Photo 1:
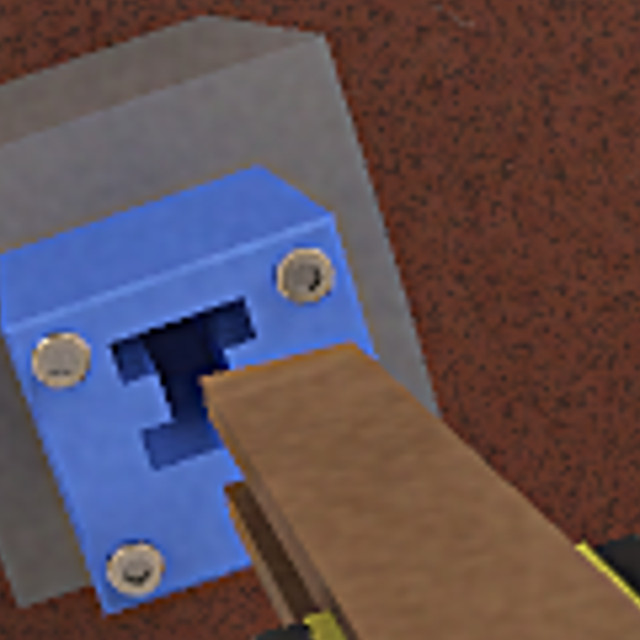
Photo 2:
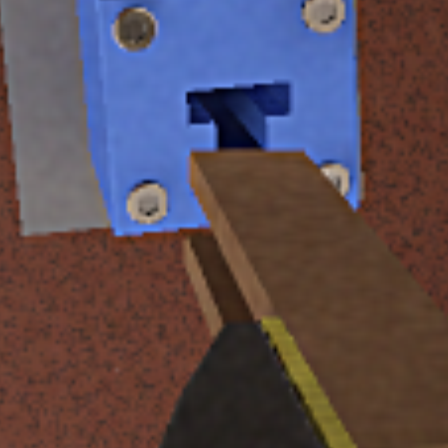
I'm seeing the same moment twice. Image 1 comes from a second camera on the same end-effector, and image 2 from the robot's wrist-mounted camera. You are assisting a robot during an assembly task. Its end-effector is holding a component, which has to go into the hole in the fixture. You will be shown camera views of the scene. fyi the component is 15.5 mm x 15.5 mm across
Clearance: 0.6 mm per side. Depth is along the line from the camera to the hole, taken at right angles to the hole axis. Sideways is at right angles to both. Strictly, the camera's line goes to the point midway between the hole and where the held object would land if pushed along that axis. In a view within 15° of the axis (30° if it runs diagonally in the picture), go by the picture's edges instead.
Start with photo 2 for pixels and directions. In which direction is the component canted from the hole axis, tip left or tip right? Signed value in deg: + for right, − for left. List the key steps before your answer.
Tip at (242, 205)
50 mm back along its center line: (338, 367)
If it were straight, that would be at (345, 363)
The difference has a component of 6.5 px left
At about 9.96 px/mm, that's 6.5 / 9.96 = 0.7 mm
Its rear end leans asin(0.7 / 50) = 1° that way, so its tip points right
Answer: 1
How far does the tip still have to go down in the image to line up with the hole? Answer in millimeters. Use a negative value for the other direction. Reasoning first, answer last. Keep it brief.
Tip at (242, 205), hole at (241, 138)
Gap along the axis ≈ 29.4 mm
Pushed straight in, it lands at (205, 148)
Its miss has a component of 10.4 px down in the image
Scale that way ≈ 6.22 px/mm
Offset = 10.4 / 6.22 = 1.7 mm
Answer: -1.7
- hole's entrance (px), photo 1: (198, 385)
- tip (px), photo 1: (289, 429)
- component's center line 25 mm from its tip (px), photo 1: (347, 508)
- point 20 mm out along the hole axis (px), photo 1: (223, 432)
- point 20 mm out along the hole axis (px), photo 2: (269, 173)
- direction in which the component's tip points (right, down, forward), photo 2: [0.01, -0.25, 0.97]
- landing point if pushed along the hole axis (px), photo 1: (242, 360)
